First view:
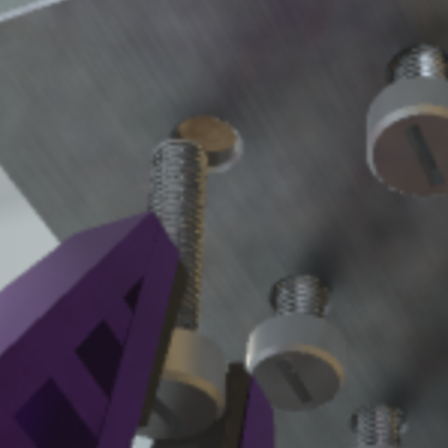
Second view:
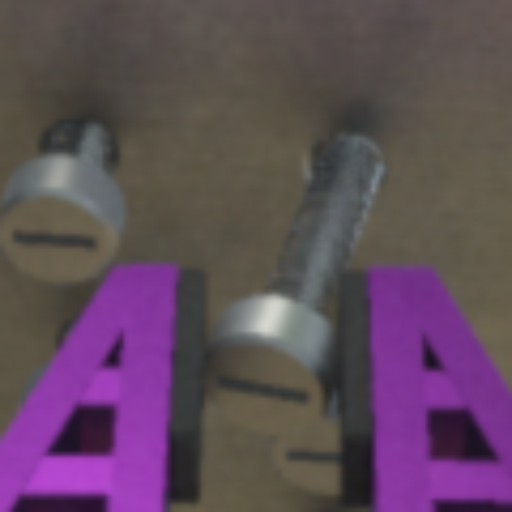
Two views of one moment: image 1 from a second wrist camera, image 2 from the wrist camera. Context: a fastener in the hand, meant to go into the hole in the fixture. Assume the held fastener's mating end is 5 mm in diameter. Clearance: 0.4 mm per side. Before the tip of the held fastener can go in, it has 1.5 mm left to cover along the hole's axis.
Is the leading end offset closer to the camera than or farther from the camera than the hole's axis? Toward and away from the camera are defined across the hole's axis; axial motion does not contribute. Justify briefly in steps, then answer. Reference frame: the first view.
The first view: leading end at [180, 156], hole at [205, 145]
The second view: leading end at [352, 159], hole at [345, 167]
Let g be the gap along the axis, d the offset away from the first view's camera, and s the offset to the right in the first view
s ≈ -2.0 mm
In the first view it looks 1.4 mm out along the axis: 0.63 g + 0.78 d + 0.01 s = 1.4
In the second view it looks -0.7 mm out along the axis: 0.62 g - 0.4 d + 0.68 s = -0.7
Solving: g = 1.5 mm, d = 0.6 mm
=> farther
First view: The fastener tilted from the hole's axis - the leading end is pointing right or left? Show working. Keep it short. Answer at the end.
Leading end at [180, 156]
20 mm back along its center line: [167, 339]
If it were straight, that would be at [148, 317]
The difference has a component of 22.6 px right
At about 12.97 px/mm, that's 22.6 / 12.97 = 1.7 mm
Its rear end leans asin(1.7 / 20) = 5° that way, so its leading end points left
=> left
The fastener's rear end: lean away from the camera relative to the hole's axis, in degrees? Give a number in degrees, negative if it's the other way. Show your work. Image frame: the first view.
Leading end at [180, 156]
20 mm back along its center line: [167, 339]
If it were straight, that would be at [148, 317]
The difference has a component of 20.5 px farther from the camera
At about 8.72 px/mm, that's 20.5 / 8.72 = 2.4 mm
Its rear end leans asin(2.4 / 20) = 7° that way, so its leading end points closer to the camera
=> 7
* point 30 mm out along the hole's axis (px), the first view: [159, 399]
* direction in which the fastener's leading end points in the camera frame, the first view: [-0.09, -0.77, 0.64]
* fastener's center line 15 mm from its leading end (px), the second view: [304, 283]
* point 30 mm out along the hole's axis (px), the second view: [305, 435]
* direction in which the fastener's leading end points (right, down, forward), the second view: [0.34, -0.67, 0.66]
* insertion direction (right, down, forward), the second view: [0.20, -0.69, 0.69]
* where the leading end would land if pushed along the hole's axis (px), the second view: [354, 147]
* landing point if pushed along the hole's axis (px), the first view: [182, 145]
